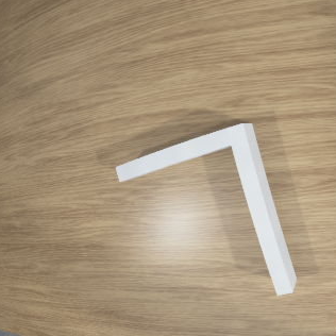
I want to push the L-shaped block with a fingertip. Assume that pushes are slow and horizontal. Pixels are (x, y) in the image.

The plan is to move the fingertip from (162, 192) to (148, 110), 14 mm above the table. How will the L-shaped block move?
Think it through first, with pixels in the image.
In the image, it goes mostly up.
The center of mass is at (222, 185).
The push's line passes left of the center of mass.
Pushing up, left of the center of mass, turns it clockwise.
Answer: It slides, and turns clockwise by about 30° (seen from above).
